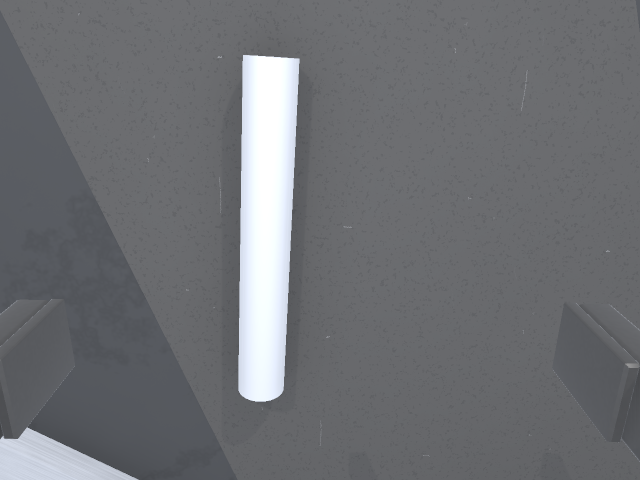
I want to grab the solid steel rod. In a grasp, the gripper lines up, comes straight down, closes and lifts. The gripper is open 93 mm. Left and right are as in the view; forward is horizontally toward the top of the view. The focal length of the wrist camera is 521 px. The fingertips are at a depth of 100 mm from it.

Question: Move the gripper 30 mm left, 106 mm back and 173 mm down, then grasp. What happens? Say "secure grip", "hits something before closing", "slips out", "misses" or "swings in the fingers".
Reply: swings in the fingers

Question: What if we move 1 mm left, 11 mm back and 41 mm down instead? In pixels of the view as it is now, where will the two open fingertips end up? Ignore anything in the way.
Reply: [138, 293] and [480, 296]
